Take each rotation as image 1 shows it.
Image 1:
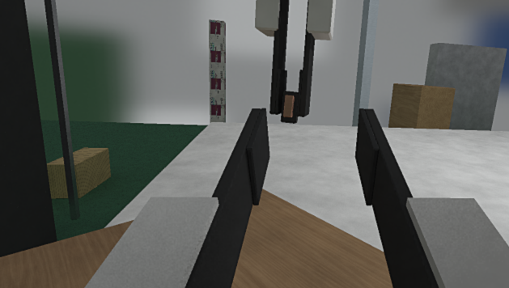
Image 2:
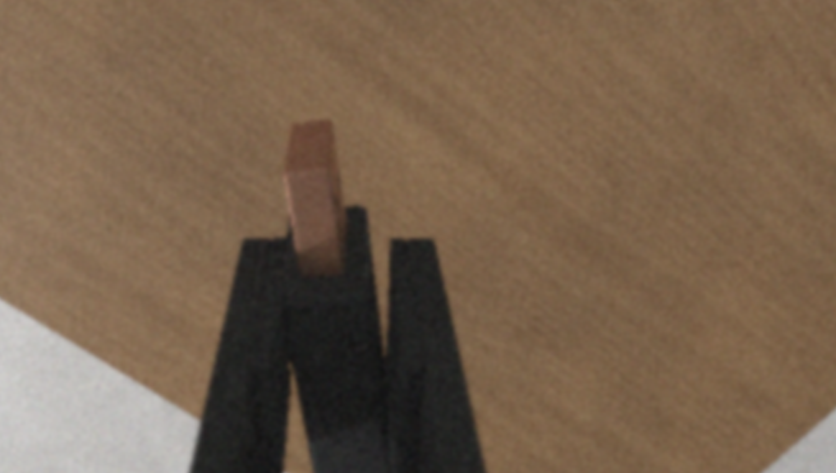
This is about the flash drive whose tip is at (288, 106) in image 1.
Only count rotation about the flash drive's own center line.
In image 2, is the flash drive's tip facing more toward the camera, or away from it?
Toward
